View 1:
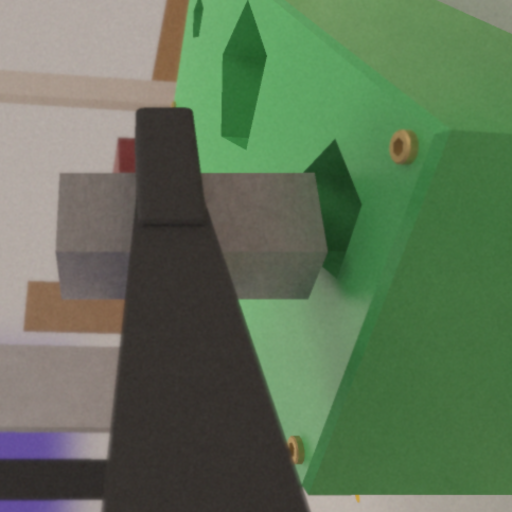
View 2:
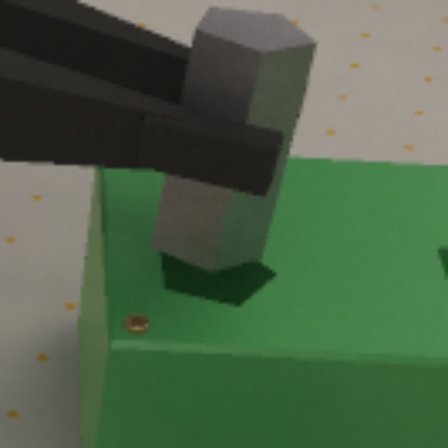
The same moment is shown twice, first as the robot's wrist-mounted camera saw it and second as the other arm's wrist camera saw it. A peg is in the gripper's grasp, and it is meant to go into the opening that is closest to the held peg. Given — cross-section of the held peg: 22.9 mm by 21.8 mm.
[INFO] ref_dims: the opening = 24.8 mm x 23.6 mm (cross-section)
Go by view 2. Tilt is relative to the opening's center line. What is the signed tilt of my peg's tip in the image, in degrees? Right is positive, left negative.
-3°
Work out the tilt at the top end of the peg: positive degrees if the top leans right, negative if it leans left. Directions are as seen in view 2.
+3°
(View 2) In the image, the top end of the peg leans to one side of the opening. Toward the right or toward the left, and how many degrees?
Toward the right, 3°
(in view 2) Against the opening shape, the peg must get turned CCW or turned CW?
CCW
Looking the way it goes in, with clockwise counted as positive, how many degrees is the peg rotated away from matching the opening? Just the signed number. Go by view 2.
+17
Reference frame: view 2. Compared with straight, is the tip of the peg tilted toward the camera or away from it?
The tip is tilted 6° toward the camera.
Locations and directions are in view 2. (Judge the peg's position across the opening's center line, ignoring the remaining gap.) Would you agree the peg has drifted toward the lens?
No
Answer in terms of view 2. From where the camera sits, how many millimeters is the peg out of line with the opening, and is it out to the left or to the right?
2.8 mm, to the left
